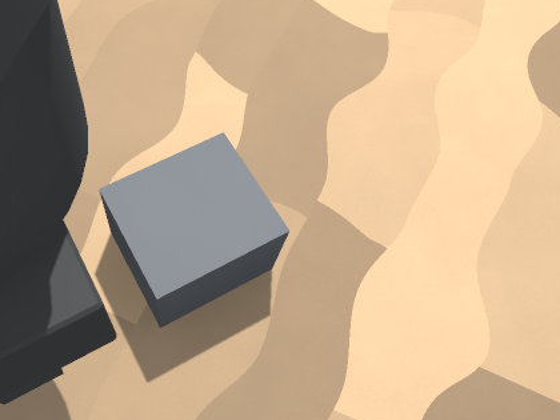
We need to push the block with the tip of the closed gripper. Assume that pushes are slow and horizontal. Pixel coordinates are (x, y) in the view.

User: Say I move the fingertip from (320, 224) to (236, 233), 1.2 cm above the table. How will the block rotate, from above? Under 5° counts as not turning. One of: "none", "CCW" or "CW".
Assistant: none
